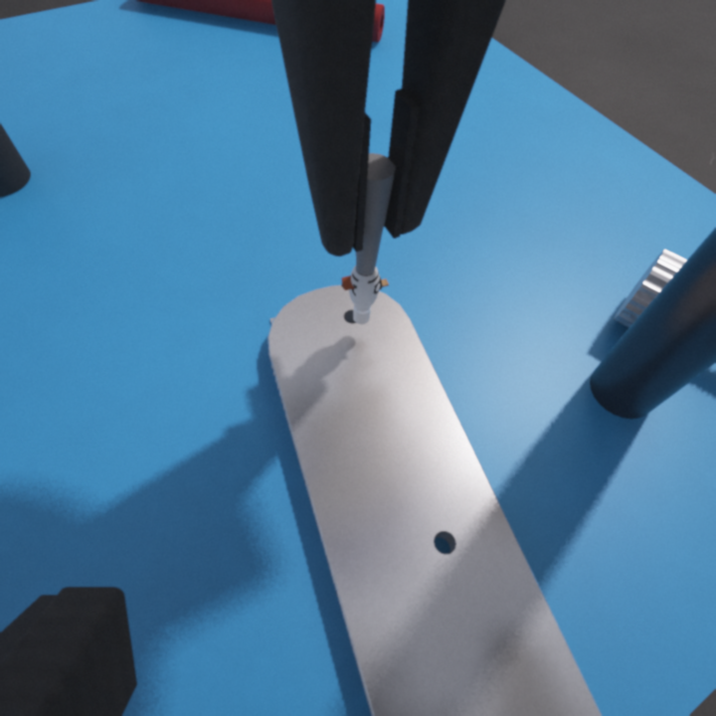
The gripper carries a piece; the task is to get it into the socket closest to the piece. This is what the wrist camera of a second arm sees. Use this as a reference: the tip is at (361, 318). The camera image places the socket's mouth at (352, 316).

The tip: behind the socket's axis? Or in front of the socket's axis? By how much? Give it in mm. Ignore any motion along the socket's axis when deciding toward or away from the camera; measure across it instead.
in front, 5.4 mm

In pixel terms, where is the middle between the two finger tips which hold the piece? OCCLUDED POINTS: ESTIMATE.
(372, 236)

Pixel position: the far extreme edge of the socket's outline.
(352, 309)

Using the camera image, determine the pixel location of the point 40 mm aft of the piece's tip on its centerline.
(371, 200)

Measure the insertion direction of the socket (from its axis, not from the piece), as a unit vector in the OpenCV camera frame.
[-0.04, 0.53, 0.85]

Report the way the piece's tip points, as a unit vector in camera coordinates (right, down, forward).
[-0.04, 0.53, 0.85]

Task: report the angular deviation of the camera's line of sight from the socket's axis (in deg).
37°

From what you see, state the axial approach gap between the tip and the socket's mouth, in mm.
6.8 mm

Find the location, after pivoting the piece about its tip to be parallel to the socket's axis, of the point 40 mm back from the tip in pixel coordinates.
(370, 200)

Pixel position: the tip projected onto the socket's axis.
(353, 302)

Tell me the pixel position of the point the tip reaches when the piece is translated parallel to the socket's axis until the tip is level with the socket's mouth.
(360, 332)
